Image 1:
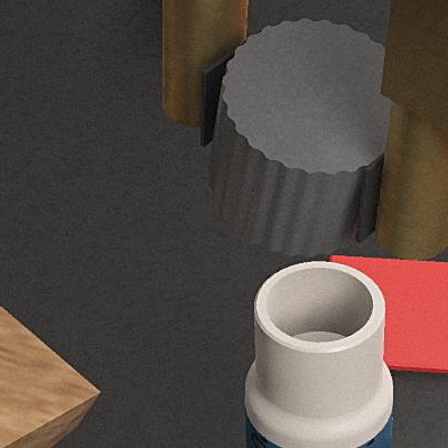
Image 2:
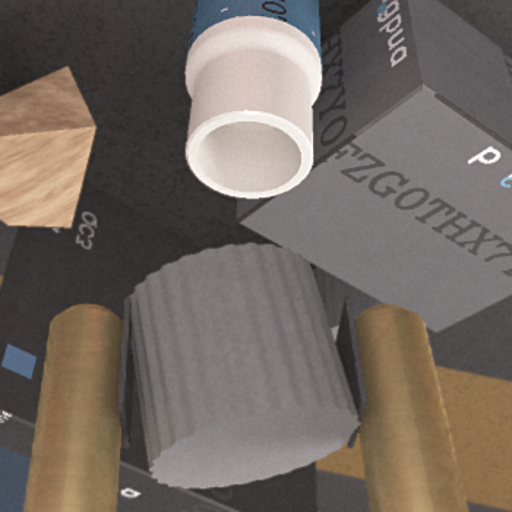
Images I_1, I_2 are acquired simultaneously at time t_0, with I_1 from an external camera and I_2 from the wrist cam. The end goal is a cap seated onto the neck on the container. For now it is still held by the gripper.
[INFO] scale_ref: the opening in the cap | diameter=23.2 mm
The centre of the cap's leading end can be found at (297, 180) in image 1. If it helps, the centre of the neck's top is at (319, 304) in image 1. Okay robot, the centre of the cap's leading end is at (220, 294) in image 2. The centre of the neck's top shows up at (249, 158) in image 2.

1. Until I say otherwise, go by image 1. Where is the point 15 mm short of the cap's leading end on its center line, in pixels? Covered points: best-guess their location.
(310, 124)
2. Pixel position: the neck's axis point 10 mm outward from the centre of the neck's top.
(319, 260)
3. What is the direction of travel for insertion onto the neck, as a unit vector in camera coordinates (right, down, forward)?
[0.00, 0.72, 0.70]
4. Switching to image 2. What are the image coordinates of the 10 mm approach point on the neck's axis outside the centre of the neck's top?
(246, 203)
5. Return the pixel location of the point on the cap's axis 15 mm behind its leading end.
(242, 392)
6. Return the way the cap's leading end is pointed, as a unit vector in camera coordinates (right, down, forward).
[-0.19, -0.73, 0.66]
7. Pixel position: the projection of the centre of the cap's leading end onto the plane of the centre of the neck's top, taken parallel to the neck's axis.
(229, 163)
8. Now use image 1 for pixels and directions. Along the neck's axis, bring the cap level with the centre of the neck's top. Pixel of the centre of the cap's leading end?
(298, 300)
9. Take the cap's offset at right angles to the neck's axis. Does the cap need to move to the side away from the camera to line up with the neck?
No
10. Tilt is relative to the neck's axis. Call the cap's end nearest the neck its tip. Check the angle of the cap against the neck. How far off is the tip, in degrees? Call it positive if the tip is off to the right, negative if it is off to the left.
-8.1°
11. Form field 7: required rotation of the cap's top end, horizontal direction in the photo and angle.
Left, 8.1°
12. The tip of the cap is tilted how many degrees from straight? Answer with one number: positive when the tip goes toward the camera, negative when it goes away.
-15.2°
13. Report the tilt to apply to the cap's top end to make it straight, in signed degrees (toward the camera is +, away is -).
-15.2°
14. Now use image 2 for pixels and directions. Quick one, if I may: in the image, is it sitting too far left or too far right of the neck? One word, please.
left
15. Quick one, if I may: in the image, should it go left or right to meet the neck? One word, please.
right
